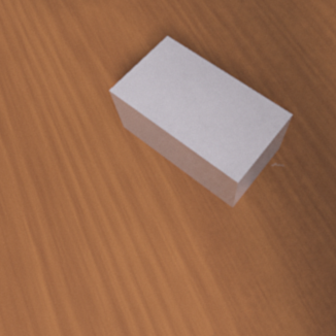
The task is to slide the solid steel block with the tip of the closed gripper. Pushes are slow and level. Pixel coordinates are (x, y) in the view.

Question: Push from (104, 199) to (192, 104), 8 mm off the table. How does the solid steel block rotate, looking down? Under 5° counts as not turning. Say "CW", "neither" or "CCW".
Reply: CW
